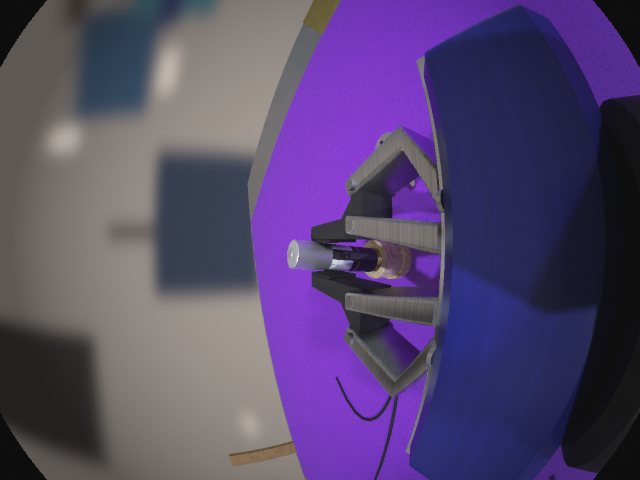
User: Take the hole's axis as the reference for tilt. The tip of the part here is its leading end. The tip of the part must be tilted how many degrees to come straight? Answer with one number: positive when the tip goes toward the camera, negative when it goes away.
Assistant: +2°
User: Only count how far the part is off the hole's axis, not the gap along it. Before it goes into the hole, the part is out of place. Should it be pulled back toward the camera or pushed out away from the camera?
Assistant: Pushed out
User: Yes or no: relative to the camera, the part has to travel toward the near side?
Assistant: No
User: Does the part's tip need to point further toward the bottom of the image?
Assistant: No
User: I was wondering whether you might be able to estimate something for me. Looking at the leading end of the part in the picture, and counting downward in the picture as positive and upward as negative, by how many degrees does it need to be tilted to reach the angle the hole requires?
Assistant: -6°
